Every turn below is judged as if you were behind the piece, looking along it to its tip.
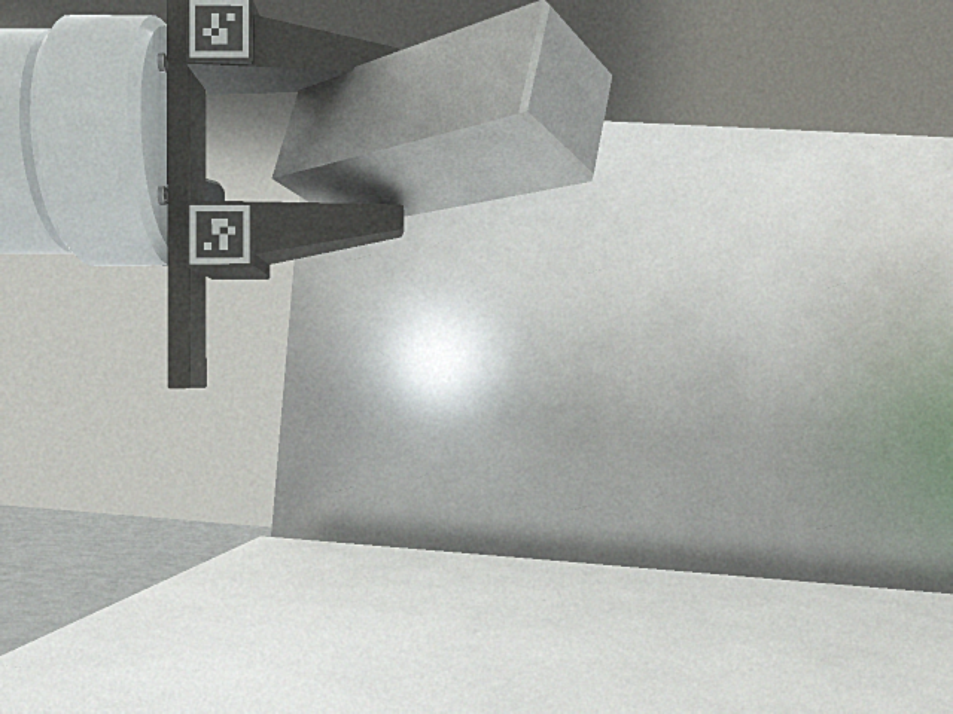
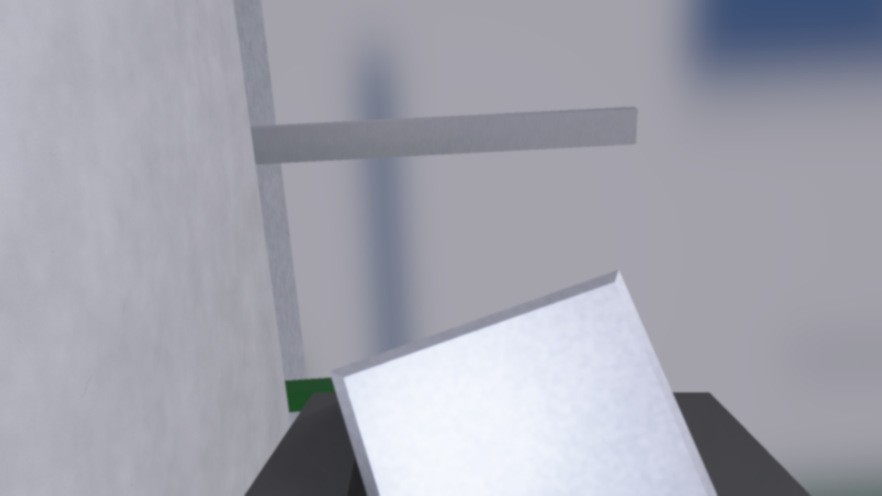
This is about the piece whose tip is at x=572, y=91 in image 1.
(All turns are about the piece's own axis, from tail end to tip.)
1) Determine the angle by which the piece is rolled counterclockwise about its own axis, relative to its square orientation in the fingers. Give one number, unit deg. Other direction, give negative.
19.4
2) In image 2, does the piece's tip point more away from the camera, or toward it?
Away
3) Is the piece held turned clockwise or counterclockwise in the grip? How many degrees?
19.4° counterclockwise
